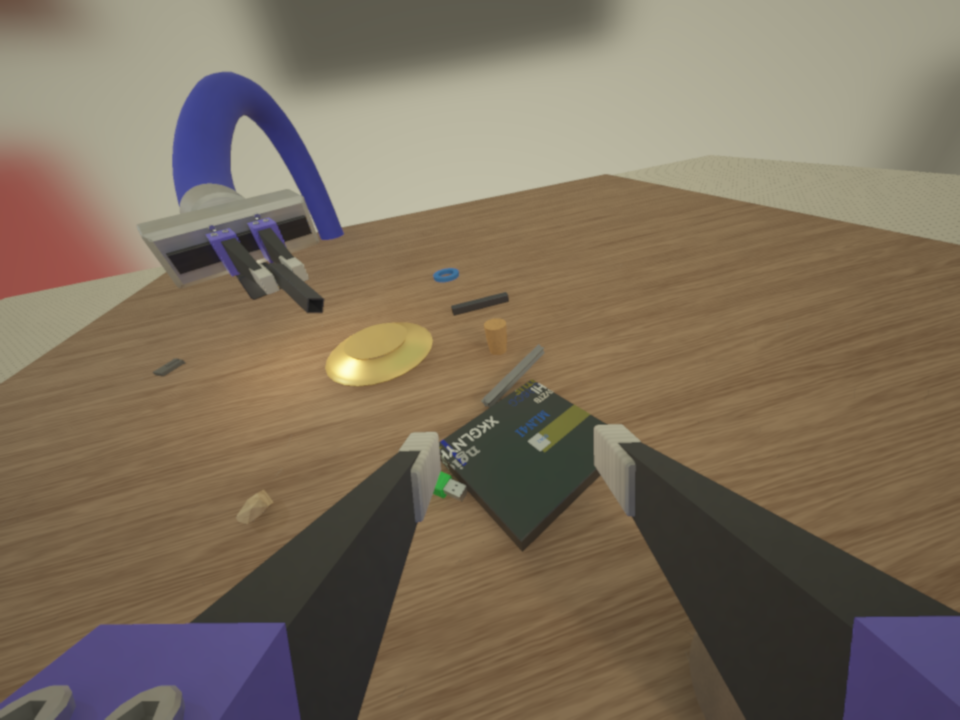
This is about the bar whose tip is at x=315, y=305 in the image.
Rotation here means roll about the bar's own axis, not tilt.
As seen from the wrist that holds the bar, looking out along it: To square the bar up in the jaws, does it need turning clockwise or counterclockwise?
clockwise
